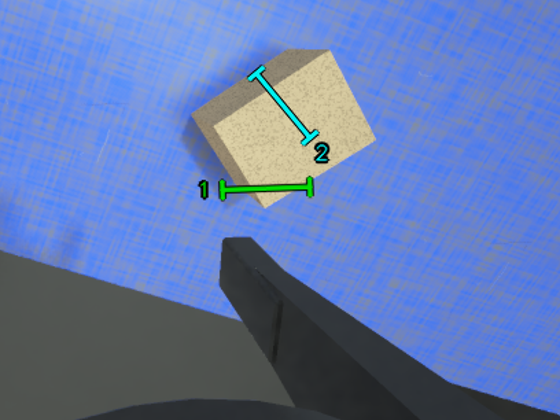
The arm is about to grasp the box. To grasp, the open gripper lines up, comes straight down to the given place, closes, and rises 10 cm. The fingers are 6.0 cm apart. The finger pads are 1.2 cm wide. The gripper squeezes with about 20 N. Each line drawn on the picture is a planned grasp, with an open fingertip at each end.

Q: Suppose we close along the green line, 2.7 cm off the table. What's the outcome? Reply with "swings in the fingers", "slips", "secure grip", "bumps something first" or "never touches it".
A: slips
